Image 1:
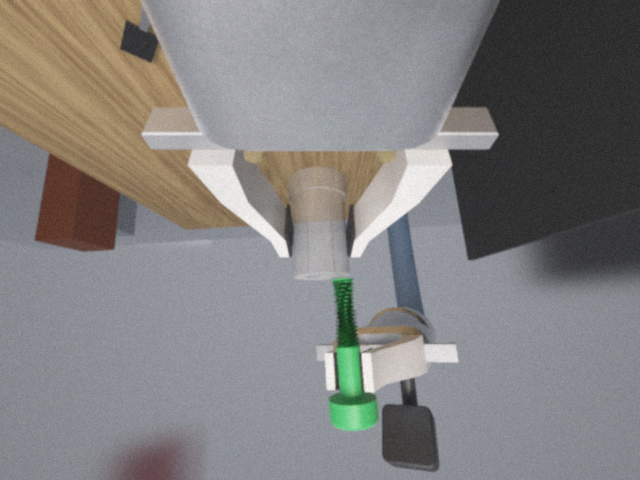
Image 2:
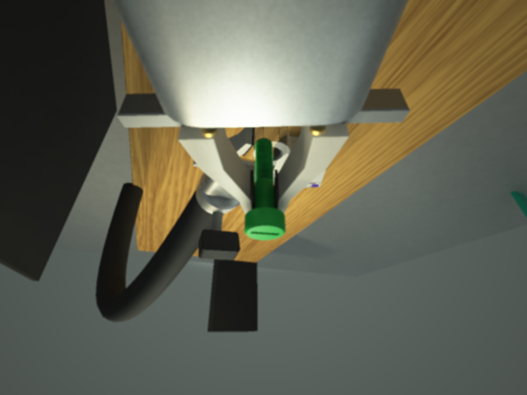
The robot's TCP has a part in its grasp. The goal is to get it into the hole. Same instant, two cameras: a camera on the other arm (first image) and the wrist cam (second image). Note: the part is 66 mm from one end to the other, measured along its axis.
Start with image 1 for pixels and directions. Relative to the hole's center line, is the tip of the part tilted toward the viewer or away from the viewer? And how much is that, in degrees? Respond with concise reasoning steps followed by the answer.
If it were straight, the part would be seen about 83° from end-on
It's seen about 85° from end-on
Its rear end leans 85 - 83 = 2° away from the viewer, so its tip points toward the viewer
=> 2° toward
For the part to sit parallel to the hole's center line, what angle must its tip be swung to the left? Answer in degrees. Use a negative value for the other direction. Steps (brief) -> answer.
Tip at (342, 279)
50 mm back along its center line: (351, 383)
If it were straight, that would be at (350, 384)
The difference has a component of 1.4 px to the right
At about 2.09 px/mm, that's 1.4 / 2.09 = 0.7 mm
Its rear end leans asin(0.7 / 50) = 1° that way, so its tip points to the left
=> -1
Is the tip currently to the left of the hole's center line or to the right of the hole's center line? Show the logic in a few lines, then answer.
Tip at (342, 279), hole at (322, 276)
Gap along the axis ≈ 0.8 mm
Pushed straight in, it lands at (342, 277)
Its miss has a component of 20.1 px to the right
Scale that way ≈ 1.97 px/mm
Offset = 20.1 / 1.97 = 10.2 mm
=> Right
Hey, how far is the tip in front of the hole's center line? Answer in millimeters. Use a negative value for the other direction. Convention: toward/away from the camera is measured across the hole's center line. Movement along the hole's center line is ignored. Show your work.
Image 1: tip at (342, 279), hole at (322, 276)
Image 2: tip at (263, 143), hole at (272, 154)
Let g be the gap along the axis, d the offset away from image 1's camera, and s the offset to the right in image 1
s ≈ 10.2 mm
In image 1 it looks 2.0 mm out along the axis: 0.99 g + 0.13 d = 2.0
In image 2 it looks -7.5 mm out along the axis: 0.77 g - 0.58 d - 0.26 s = -7.5
Solving: g = 0.8 mm, d = 9.4 mm
=> -9.4
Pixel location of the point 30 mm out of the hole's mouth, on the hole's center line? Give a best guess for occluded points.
(325, 340)
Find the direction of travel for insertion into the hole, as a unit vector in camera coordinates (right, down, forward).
[-0.05, -0.96, 0.26]
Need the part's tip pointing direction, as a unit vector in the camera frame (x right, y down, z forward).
[-0.07, -0.97, 0.23]
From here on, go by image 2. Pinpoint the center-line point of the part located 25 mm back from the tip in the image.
(264, 172)
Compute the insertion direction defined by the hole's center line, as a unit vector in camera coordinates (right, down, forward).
[-0.01, -0.87, 0.49]
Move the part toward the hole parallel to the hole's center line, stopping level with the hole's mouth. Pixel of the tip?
(263, 142)
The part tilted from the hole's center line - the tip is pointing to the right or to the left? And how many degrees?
0°
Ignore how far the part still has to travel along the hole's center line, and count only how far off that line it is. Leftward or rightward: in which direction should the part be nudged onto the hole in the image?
Rightward
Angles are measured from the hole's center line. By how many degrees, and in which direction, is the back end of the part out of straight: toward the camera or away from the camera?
2°, toward the camera
